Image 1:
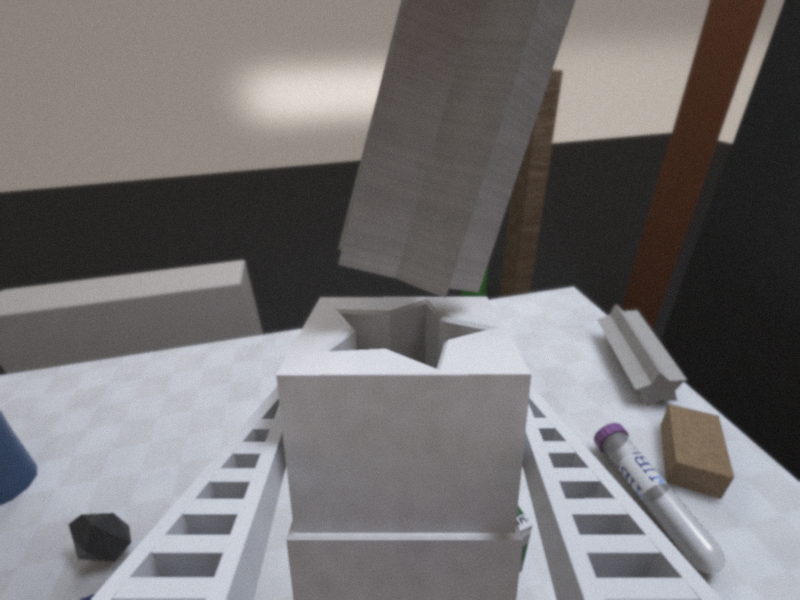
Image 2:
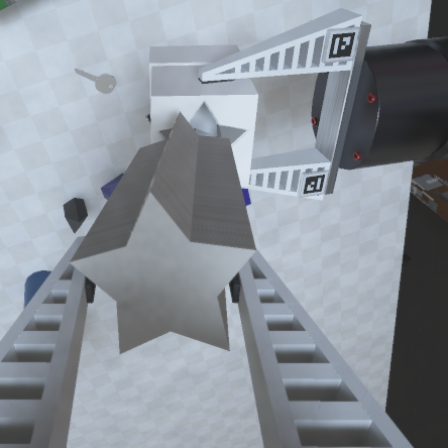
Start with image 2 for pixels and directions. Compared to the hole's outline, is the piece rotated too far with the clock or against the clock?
against
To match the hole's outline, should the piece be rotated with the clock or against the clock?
with
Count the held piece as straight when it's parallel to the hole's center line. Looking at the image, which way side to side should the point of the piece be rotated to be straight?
Left
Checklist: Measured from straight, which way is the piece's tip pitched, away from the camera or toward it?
The tip is pitched 17° away from the camera.
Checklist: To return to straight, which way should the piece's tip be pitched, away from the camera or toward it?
The tip should be pitched 17° toward the camera.
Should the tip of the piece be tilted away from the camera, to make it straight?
No
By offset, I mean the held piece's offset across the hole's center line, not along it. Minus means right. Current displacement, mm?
9.0 mm
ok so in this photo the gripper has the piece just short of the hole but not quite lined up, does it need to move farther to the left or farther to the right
farther to the right
